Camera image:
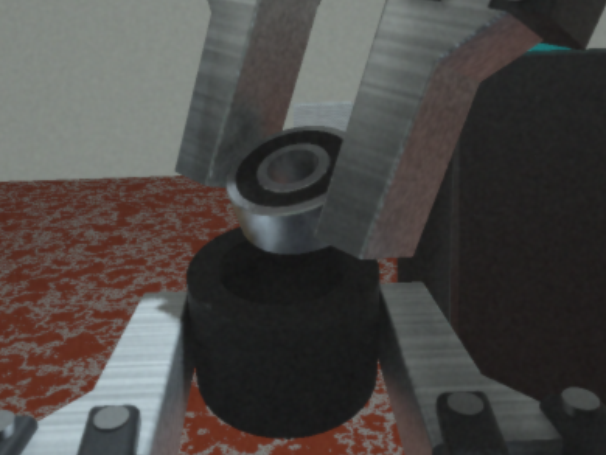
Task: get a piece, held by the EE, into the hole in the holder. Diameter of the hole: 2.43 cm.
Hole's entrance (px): x=282, y=265
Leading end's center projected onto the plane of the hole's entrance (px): x=306, y=273
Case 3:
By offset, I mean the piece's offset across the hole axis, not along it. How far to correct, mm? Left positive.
4.4 mm
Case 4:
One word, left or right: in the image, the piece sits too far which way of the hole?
right
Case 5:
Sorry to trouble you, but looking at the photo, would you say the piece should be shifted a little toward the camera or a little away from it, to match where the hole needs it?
away
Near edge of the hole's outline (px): x=282, y=305
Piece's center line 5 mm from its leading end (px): x=297, y=182
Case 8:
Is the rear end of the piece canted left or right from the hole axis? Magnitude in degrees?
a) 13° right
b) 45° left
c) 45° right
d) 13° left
d
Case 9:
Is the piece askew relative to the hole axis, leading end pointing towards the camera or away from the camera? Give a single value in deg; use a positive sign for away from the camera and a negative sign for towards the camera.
12
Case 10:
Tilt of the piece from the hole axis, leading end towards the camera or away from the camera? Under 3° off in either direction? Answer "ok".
Away
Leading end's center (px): x=304, y=204
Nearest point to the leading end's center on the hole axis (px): x=279, y=197
